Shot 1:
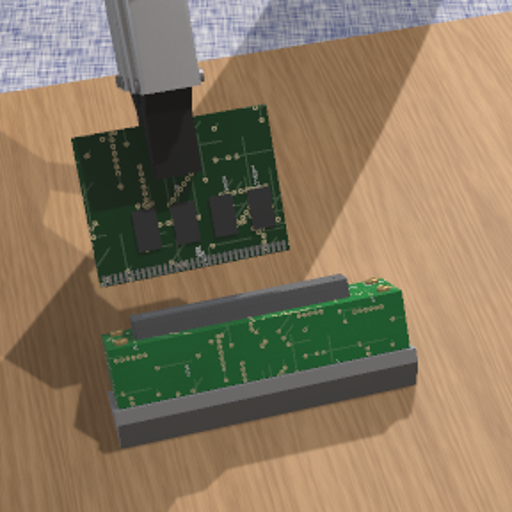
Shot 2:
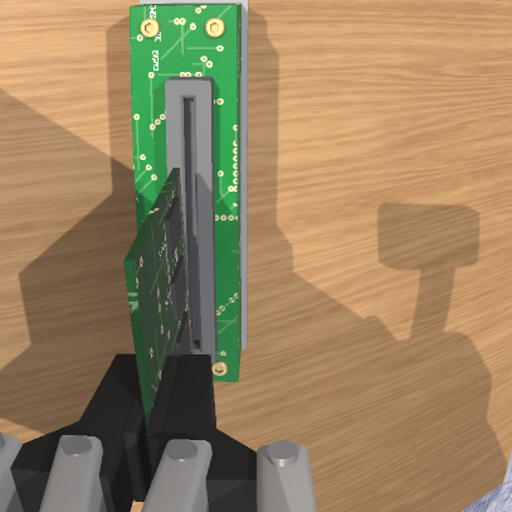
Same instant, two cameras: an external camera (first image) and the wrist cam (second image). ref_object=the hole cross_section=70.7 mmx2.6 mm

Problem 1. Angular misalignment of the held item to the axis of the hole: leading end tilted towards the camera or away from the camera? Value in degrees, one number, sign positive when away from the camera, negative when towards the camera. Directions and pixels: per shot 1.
0
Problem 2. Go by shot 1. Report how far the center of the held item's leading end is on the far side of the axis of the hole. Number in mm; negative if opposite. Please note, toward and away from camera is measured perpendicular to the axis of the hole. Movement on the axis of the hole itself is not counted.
-1.7
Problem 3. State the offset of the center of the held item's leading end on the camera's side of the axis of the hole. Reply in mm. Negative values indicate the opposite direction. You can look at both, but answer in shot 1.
+1.7
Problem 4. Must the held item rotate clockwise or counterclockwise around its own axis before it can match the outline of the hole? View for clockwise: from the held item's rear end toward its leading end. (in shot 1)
Clockwise
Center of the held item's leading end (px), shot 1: (196, 268)
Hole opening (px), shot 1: (239, 296)
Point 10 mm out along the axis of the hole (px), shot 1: (234, 270)
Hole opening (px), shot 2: (190, 233)
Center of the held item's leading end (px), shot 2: (186, 303)
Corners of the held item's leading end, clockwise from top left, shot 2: (173, 173), (180, 173), (199, 411), (193, 411)
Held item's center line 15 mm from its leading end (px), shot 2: (178, 333)
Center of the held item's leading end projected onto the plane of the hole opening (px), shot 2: (192, 280)
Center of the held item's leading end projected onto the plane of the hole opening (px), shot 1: (202, 304)
